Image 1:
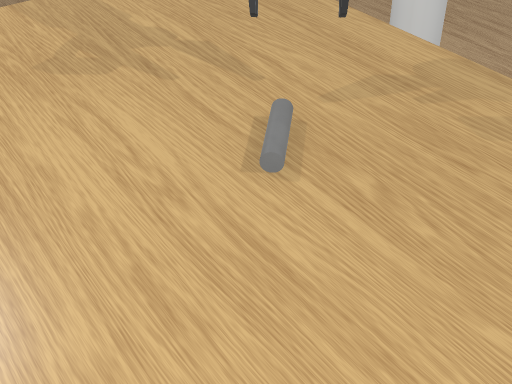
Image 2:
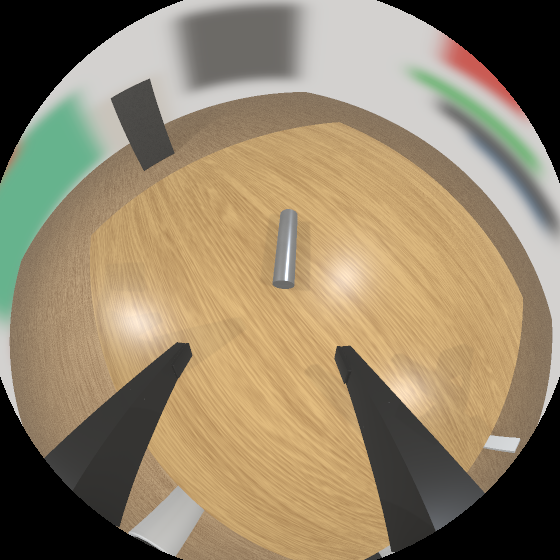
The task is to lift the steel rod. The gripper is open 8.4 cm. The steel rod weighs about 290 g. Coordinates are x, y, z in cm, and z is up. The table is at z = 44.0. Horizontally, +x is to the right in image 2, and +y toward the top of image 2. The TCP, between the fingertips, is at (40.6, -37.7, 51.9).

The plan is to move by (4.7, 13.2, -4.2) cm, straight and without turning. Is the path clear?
Yes.
